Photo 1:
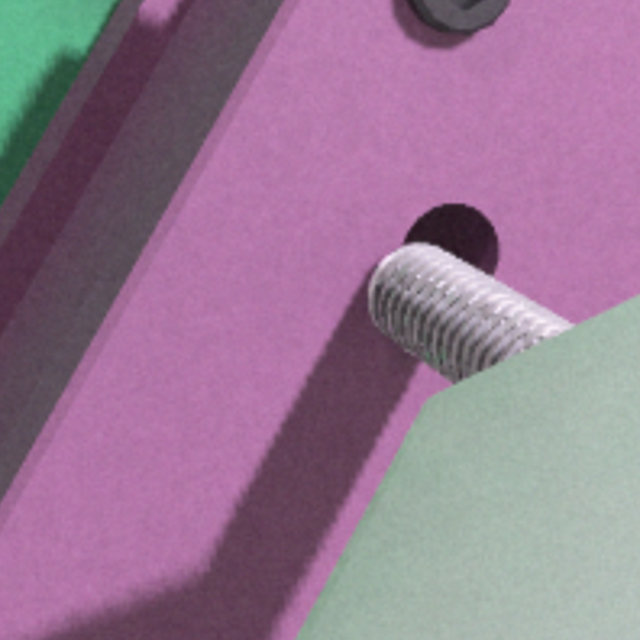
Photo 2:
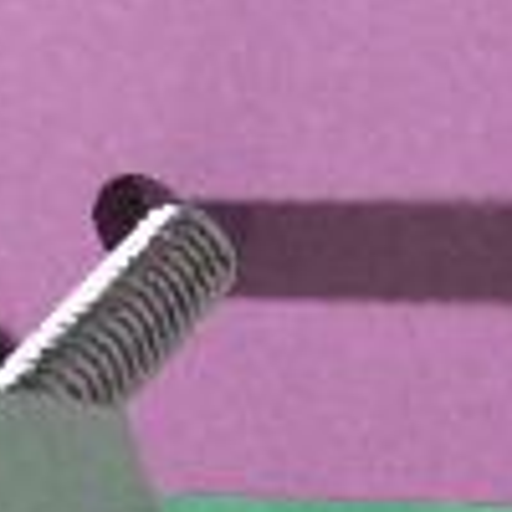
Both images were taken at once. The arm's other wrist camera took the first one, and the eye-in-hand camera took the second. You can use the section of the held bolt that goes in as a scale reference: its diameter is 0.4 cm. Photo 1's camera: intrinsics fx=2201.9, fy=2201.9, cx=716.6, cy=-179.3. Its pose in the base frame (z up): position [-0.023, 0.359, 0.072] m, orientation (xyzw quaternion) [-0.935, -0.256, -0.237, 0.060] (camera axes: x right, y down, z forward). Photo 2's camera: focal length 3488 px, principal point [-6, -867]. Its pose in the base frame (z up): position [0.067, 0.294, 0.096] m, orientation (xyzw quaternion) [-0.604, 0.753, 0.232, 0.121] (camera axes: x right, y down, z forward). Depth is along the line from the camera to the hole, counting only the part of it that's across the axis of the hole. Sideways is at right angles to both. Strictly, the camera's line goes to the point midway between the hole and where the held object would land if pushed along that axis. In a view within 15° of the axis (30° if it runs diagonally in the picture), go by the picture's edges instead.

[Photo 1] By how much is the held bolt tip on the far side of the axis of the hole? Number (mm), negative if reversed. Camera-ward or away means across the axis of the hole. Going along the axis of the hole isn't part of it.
-0.9
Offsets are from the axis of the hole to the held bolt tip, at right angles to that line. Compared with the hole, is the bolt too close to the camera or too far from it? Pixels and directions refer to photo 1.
Too close
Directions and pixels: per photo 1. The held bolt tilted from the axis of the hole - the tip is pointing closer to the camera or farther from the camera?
Closer
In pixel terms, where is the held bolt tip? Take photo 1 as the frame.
[411, 291]
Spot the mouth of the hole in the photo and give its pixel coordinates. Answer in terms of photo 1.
[450, 256]
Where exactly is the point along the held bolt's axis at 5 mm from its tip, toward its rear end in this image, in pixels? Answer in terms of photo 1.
[462, 323]
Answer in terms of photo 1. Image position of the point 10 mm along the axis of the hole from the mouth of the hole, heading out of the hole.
[553, 307]
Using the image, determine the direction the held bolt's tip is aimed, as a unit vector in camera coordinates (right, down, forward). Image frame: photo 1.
[-0.50, -0.06, 0.86]
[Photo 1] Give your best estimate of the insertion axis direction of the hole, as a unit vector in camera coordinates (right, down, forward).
[-0.47, -0.01, 0.88]
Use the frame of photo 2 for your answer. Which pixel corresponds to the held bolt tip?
[191, 252]
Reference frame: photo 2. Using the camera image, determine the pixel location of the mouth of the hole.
[144, 227]
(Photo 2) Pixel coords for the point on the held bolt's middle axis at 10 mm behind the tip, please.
[73, 378]
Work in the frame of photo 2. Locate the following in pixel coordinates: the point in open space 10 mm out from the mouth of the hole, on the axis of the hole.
[20, 364]
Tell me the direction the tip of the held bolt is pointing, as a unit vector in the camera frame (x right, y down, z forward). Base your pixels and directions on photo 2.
[0.45, -0.15, 0.88]
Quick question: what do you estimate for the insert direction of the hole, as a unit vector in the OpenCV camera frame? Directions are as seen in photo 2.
[0.46, -0.20, 0.86]
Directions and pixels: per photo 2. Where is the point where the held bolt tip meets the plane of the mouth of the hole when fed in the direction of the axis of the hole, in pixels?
[194, 249]
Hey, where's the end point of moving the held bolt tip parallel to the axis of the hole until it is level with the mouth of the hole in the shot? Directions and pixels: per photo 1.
[409, 289]
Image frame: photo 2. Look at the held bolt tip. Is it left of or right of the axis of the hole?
Right
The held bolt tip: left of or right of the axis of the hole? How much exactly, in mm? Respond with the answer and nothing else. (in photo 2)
1.9 mm right
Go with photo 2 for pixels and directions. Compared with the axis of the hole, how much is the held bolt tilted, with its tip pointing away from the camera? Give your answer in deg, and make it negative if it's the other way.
3
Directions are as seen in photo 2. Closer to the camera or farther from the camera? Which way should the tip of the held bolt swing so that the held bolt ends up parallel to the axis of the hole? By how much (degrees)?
3° closer
